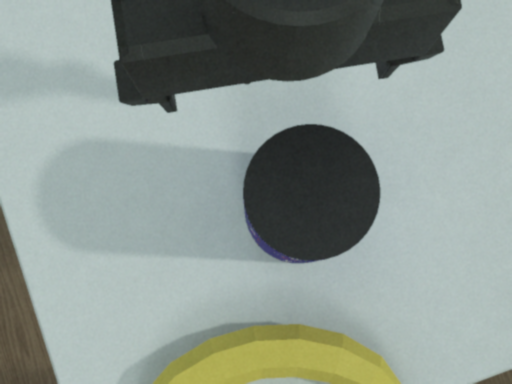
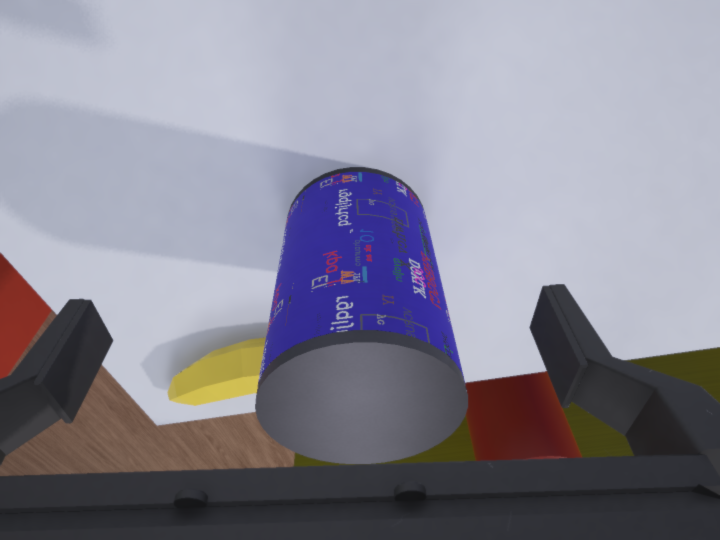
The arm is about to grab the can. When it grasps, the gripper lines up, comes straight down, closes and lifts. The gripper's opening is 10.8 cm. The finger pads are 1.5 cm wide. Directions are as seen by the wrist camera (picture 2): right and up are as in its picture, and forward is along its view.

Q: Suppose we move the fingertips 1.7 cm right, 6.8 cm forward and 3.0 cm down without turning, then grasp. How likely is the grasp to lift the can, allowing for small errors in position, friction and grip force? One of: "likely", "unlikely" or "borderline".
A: likely
